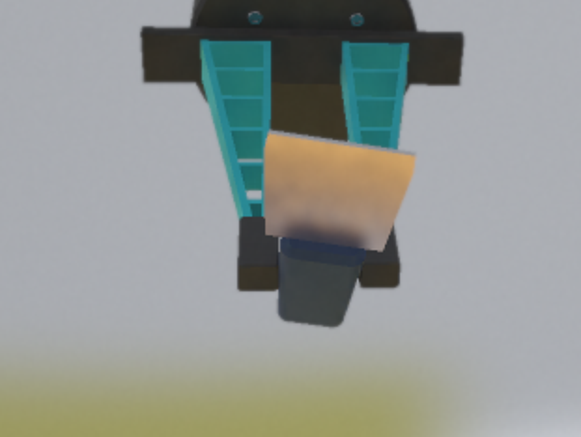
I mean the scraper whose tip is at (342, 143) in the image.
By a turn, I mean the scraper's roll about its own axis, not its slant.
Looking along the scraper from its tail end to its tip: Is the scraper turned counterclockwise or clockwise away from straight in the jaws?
Counterclockwise
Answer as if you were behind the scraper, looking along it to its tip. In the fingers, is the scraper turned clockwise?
No
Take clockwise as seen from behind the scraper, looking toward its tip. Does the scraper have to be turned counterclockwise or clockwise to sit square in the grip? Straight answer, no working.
Clockwise
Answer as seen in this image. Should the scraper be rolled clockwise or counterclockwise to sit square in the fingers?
Counterclockwise
